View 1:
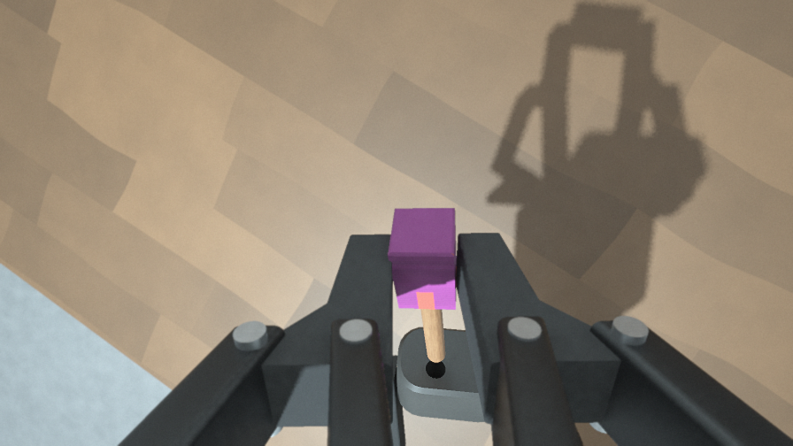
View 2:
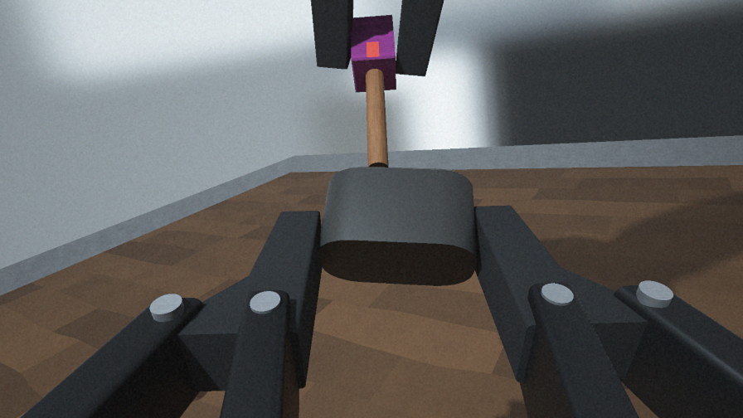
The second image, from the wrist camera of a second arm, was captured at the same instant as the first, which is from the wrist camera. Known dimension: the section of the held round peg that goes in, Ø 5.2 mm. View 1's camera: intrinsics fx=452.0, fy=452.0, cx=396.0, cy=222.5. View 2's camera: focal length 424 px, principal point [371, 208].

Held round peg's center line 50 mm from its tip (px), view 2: [373, 40]
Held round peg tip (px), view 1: [436, 353]
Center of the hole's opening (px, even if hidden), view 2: [376, 182]
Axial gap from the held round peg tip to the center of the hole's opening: 5.6 mm
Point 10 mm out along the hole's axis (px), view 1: [437, 353]
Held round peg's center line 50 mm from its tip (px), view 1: [423, 240]
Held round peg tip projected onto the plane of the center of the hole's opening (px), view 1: [435, 362]
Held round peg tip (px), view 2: [378, 168]
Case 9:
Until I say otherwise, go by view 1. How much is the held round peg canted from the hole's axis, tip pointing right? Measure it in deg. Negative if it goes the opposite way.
6
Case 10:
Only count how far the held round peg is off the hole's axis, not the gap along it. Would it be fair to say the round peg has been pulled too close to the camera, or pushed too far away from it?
pushed
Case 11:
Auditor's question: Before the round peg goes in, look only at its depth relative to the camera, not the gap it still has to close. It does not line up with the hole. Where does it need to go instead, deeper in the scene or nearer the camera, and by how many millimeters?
Nearer the camera, 1.9 mm
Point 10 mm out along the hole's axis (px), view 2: [379, 149]
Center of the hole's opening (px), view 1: [435, 368]
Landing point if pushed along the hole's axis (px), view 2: [376, 187]
